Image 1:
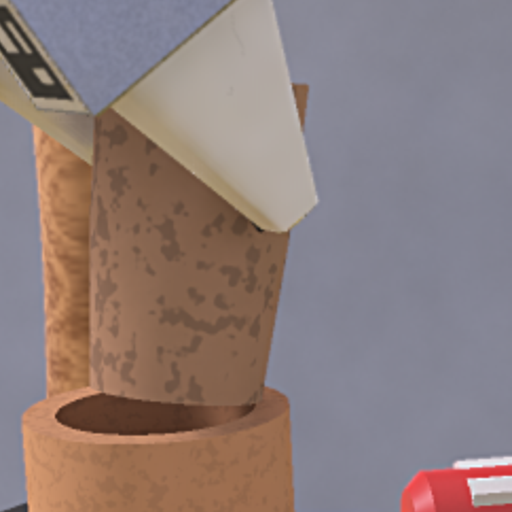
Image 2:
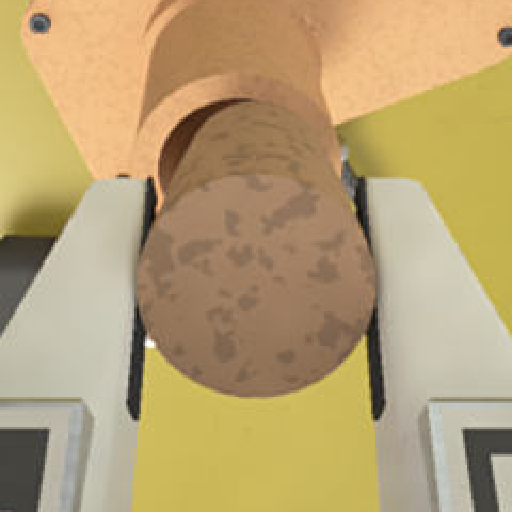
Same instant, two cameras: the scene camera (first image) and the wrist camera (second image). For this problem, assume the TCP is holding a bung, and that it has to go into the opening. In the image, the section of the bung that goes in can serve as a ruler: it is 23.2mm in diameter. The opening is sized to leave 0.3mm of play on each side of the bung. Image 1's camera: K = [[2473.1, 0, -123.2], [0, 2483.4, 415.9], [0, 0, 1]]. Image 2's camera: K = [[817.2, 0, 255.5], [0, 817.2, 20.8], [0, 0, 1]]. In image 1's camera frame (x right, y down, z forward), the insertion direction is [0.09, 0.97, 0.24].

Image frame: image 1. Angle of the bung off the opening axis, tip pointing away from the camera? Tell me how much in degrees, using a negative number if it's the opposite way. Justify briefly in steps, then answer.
If it were straight, the bung would be seen about 76° from end-on
It's seen about 83° from end-on
Its rear end leans 83 - 76 = 7° away from the camera, so its tip points toward the camera
Final answer: -7

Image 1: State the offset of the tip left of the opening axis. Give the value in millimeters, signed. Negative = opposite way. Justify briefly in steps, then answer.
Tip at (175, 392), opening at (154, 409)
Gap along the axis ≈ 2.3 mm
Pushed straight in, it lands at (176, 412)
Its miss has a component of 21.3 px right
Scale that way ≈ 8.49 px/mm
Offset = 21.3 / 8.49 = 2.5 mm
Final answer: -2.5

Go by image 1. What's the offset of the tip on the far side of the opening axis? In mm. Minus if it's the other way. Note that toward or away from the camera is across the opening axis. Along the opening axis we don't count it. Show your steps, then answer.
Image 1: tip at (175, 392), opening at (154, 409)
Image 2: tip at (256, 168), opening at (237, 170)
Let g be the gap along the axis, d the offset away from image 1's camera, and s the offset to the right in image 1
s ≈ 2.5 mm
In image 1 it looks 1.8 mm out along the axis: 0.97 g + 0.24 d = 1.8
In image 2 it looks 2.8 mm across the axis (right is positive): -0.91 d + 0.42 s = 2.8
Solving: g = 2.3 mm, d = -1.9 mm
Final answer: -1.9

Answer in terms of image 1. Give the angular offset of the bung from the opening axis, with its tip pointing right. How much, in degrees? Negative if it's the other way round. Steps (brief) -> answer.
Tip at (175, 392)
20 mm back along its center line: (189, 222)
If it were straight, that would be at (165, 224)
The difference has a component of 24.7 px right
At about 8.66 px/mm, that's 24.7 / 8.66 = 2.9 mm
Its rear end leans asin(2.9 / 20) = 8° that way, so its tip points left
Final answer: -8
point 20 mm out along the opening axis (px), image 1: (144, 243)
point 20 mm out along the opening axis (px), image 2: (242, 249)
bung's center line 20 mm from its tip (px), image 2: (256, 222)
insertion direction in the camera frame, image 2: [-0.05, -0.33, 0.94]
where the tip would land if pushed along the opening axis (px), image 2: (255, 160)

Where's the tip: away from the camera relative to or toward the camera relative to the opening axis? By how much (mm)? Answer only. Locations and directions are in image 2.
toward, 1.4 mm

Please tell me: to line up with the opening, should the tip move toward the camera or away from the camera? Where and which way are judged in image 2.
away
